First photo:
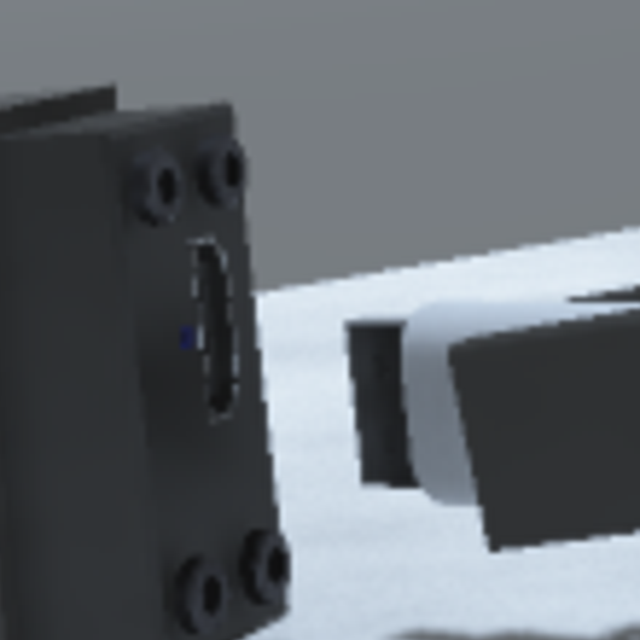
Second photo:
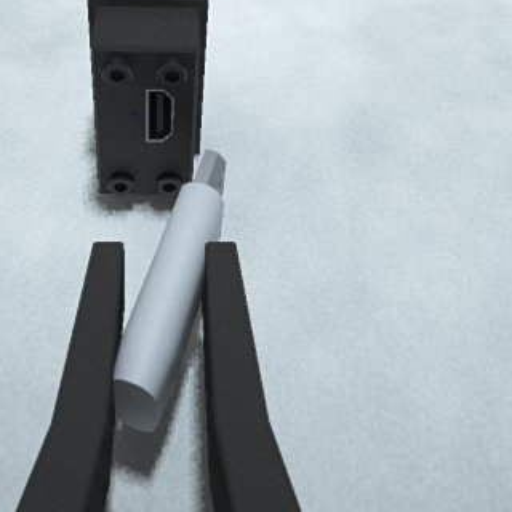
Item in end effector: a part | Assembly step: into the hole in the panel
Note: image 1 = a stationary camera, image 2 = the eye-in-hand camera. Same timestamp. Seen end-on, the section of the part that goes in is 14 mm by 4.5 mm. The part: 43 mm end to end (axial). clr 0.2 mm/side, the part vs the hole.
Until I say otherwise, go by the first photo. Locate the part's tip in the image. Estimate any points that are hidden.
[369, 398]
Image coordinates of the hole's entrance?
[216, 326]
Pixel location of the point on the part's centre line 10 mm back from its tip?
[448, 402]
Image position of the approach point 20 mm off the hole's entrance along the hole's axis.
[420, 315]
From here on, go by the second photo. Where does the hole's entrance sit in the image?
[159, 116]
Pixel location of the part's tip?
[214, 173]
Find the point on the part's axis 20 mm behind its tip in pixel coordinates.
[183, 262]
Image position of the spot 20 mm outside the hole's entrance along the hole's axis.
[156, 198]
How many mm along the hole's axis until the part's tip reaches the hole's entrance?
7.7 mm
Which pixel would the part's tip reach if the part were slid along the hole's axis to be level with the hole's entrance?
[212, 144]
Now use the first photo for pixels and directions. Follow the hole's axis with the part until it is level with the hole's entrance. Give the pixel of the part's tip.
[293, 402]
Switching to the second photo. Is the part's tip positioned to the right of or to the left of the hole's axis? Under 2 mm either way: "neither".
right
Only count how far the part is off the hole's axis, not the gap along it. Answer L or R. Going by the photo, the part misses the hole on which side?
R
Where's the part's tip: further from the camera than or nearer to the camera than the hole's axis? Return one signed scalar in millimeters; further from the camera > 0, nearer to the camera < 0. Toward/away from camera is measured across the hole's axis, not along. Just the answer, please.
+9.0
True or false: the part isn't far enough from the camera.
False
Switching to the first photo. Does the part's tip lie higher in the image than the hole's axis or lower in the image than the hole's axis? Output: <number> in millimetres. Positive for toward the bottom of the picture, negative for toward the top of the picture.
+6.7
